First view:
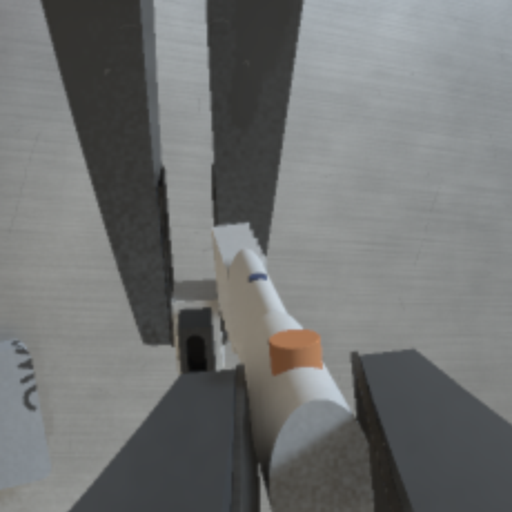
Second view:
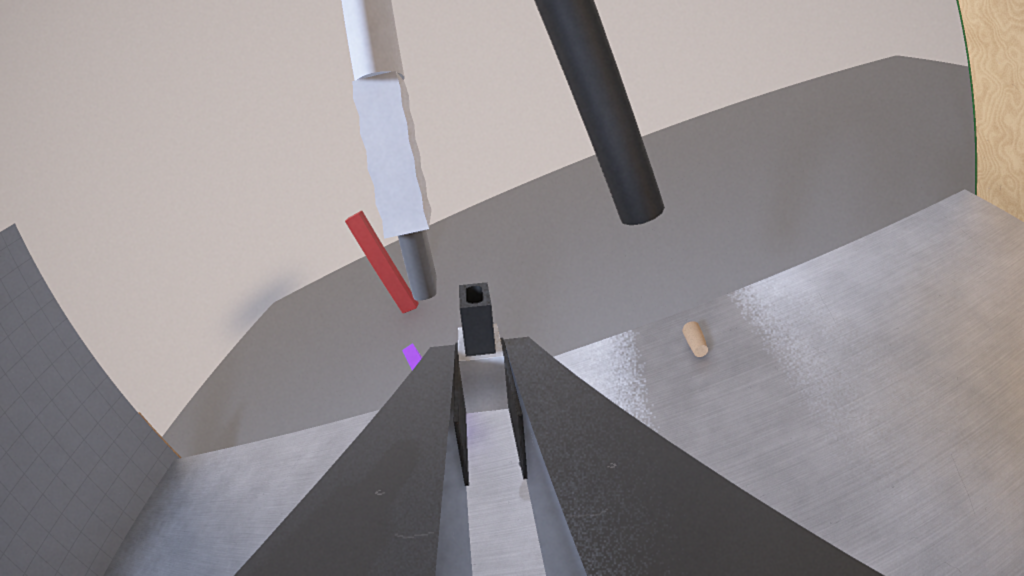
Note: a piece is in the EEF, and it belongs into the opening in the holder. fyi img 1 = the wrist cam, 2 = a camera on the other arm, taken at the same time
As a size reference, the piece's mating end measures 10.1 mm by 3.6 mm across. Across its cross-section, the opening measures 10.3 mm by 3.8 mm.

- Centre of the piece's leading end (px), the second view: (425, 288)
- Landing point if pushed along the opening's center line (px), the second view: (436, 355)

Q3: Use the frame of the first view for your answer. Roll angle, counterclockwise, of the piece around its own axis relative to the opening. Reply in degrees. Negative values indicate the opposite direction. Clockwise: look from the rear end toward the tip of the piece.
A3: +2
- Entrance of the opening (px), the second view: (474, 294)
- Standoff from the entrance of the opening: 12.2 mm

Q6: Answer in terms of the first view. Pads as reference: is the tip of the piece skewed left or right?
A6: Left
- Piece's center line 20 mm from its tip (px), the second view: (396, 161)
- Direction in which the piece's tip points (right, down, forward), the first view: [-0.23, -0.26, 0.94]
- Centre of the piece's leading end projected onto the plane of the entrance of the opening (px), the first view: (226, 231)
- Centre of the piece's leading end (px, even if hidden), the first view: (227, 249)
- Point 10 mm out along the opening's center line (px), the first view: (195, 379)

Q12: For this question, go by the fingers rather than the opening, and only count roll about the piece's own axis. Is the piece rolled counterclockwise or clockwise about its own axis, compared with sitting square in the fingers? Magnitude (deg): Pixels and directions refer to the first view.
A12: 2° clockwise
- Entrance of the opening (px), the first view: (196, 359)

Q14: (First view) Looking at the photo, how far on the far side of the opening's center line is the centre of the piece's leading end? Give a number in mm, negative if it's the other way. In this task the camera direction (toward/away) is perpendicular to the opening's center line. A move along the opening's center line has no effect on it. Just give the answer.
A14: -25.8
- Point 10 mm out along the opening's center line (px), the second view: (469, 250)

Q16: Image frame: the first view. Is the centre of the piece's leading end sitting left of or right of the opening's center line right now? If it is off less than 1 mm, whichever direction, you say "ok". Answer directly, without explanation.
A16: Right
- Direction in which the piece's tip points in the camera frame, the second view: [0.16, 0.91, 0.37]
